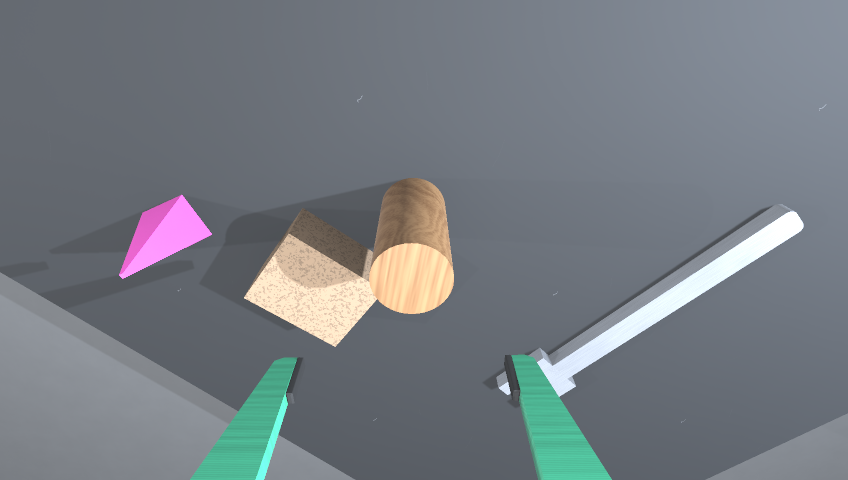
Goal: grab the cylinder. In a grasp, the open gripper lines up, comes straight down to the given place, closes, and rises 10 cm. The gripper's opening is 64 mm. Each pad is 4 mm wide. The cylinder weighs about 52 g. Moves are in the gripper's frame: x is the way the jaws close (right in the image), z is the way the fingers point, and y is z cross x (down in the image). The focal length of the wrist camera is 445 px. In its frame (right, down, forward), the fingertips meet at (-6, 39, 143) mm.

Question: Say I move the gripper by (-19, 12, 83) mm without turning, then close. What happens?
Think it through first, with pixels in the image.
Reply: Open fingertips: (306, 258) and (435, 257)
Their height above the table: 53 mm
Way in: a finger hits the cylinder at (440, 281).
Answer: A finger hits the cylinder on the way in.

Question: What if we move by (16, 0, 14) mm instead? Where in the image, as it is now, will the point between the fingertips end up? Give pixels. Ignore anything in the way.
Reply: (451, 331)

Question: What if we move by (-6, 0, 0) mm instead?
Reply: (387, 360)

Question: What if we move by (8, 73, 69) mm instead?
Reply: (427, 369)

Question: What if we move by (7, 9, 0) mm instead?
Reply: (427, 379)

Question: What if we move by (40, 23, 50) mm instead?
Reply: (500, 316)

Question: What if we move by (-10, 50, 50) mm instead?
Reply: (388, 362)
